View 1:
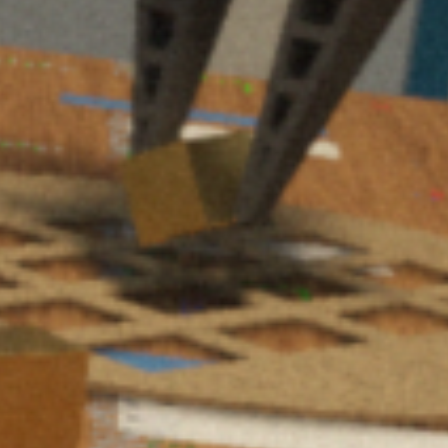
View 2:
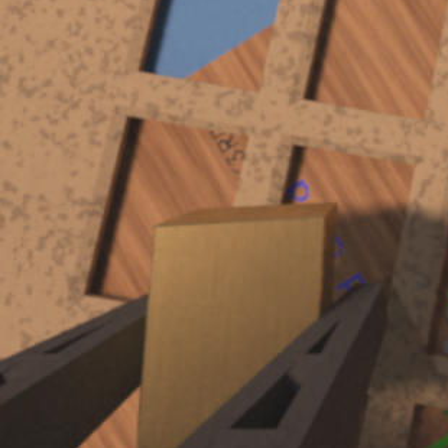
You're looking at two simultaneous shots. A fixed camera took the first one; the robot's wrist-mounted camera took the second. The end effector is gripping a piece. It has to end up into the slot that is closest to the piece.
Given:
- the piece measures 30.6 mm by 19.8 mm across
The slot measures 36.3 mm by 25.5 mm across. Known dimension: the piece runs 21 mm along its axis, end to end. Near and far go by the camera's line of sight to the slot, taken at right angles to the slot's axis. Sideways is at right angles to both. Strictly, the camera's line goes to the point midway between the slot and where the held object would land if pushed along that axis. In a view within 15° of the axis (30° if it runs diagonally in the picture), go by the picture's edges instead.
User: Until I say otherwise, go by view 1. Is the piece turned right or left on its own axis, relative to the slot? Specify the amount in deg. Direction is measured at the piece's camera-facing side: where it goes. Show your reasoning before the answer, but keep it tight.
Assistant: Across its leading end, its midline runs from (174, 239) to (240, 219)
Matched to the slot, that would run from (178, 238) to (236, 220)
So it's rolled about 10° right
Answer: right, 10 deg
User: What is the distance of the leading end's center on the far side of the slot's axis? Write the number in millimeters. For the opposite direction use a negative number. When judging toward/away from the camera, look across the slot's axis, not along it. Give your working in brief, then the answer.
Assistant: View 1: leading end at (206, 229), slot at (182, 296)
View 2: leading end at (266, 296), slot at (332, 245)
Let g be the gap along the axis, d the offset away from view 1's camera, and s the offset to the right in view 1
s ≈ 3.8 mm
In view 1 it looks 16.8 mm out along the axis: 0.98 g + 0.21 d = 16.8
In view 2 it looks 4.3 mm across the axis (down is positive): 0.98 d + 0.19 s = 4.3
Solving: g = 16.4 mm, d = 3.7 mm
Answer: 3.7
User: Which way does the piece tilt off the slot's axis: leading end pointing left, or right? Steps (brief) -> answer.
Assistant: Leading end at (206, 229)
20 mm back along its center line: (185, 149)
If it were straight, that would be at (218, 148)
The difference has a component of 32.1 px left
At about 4.14 px/mm, that's 32.1 / 4.14 = 7.8 mm
Its tail end leans asin(7.8 / 20) = 23° that way, so its leading end points right
Answer: right
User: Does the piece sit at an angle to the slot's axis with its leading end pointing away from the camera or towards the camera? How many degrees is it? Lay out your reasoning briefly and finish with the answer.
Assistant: If it were straight, the piece would be seen about 79° from end-on
It's seen about 92° from end-on
Its tail end leans 92 - 79 = 13° away from the camera, so its leading end points towards the camera
Answer: towards, 13 deg
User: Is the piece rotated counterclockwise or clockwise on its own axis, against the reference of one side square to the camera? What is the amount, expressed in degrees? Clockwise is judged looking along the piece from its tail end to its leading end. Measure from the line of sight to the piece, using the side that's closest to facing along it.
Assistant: clockwise, 32 deg
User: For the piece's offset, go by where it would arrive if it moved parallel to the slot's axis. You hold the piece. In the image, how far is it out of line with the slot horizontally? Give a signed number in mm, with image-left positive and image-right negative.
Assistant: -3.8 mm
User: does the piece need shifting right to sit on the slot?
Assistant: no
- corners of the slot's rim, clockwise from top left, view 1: (93, 289), (192, 278), (269, 302), (171, 314)
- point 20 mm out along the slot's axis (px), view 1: (193, 215)
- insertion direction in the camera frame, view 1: [-0.12, 0.93, 0.34]
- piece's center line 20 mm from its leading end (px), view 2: (238, 330)
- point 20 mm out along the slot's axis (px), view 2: (261, 270)
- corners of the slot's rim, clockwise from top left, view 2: (289, 144), (413, 165), (376, 349), (249, 327)
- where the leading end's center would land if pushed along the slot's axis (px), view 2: (323, 271)
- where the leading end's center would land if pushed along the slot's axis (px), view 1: (197, 294)
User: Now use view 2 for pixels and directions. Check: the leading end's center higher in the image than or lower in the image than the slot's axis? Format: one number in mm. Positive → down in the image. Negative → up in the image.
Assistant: 4.3
